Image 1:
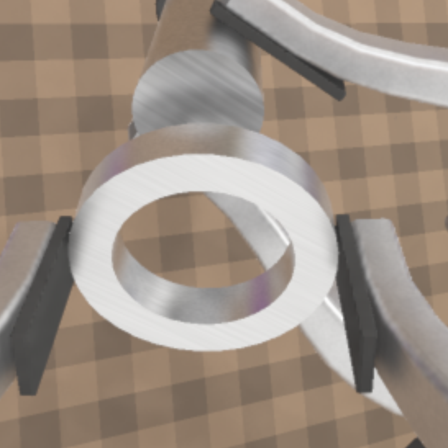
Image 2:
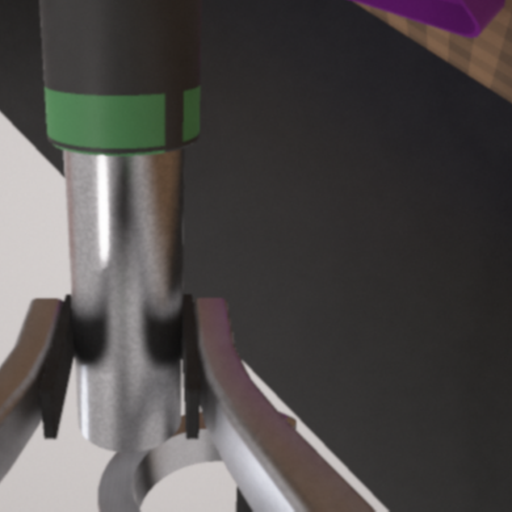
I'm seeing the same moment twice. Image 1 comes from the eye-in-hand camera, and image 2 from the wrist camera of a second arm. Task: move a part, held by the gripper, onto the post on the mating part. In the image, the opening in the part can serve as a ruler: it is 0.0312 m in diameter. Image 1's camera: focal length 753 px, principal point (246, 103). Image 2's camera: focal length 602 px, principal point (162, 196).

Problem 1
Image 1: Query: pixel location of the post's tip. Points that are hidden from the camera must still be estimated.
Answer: (198, 111)
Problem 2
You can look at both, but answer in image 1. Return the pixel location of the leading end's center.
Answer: (205, 227)
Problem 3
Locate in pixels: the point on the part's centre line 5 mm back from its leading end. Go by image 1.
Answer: (204, 246)
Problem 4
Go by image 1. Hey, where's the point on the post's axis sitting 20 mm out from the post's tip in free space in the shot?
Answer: (190, 166)
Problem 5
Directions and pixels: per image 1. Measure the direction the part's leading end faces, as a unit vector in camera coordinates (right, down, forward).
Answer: [0.00, -0.54, 0.84]
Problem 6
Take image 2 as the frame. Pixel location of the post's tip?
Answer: (129, 415)
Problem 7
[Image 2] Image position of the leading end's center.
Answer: (207, 475)
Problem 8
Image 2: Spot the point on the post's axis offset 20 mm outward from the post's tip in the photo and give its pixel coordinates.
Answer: (131, 487)
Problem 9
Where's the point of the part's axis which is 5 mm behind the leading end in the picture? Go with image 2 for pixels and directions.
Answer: (209, 495)
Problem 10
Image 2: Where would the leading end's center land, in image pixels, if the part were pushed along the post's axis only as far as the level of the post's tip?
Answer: (207, 456)
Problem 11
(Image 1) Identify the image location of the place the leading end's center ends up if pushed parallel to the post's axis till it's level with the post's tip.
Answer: (207, 213)
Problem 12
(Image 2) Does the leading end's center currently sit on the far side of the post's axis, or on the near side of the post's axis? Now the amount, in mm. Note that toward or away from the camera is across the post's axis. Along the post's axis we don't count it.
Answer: Near side, 12.5 mm
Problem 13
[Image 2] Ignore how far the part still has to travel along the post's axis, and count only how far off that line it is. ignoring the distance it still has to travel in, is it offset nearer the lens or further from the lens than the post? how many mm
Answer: nearer the lens, 12.5 mm
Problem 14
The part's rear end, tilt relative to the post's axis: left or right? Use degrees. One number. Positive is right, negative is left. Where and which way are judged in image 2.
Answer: +7.6
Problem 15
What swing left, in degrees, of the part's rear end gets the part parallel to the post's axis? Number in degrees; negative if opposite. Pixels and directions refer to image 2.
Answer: +7.6
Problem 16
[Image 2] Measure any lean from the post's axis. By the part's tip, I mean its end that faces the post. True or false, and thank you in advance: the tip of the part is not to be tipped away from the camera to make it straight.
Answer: True
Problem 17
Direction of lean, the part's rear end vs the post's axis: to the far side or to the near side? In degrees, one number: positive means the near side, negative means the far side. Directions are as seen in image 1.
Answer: -9.1
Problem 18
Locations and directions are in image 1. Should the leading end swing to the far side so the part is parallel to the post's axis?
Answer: Yes
